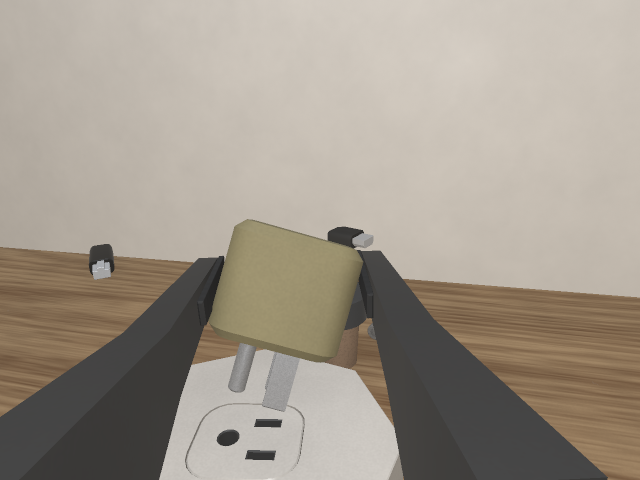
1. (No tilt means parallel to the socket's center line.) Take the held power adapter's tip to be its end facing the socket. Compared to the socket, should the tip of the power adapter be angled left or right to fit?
Right.

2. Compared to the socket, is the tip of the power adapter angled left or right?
Left.

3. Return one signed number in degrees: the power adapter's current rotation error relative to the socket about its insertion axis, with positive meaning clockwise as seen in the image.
-5

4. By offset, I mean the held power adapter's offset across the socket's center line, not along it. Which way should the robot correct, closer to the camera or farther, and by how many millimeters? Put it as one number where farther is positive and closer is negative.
+3.9 mm

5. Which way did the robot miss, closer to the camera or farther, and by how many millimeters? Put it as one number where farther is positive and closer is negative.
-3.9 mm

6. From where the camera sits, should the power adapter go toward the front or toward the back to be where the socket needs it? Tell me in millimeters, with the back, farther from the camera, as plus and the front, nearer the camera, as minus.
+3.9 mm

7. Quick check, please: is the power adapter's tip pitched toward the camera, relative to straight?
Yes

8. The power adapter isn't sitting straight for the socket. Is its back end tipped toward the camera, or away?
Away

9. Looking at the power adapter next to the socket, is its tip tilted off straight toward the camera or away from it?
Its tip is tilted off toward the camera.

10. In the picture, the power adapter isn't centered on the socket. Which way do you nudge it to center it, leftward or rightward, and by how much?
Leftward, 3.7 mm

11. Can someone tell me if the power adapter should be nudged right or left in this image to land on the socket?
It should be nudged left.

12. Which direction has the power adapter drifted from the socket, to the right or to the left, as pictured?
It has drifted to the right.
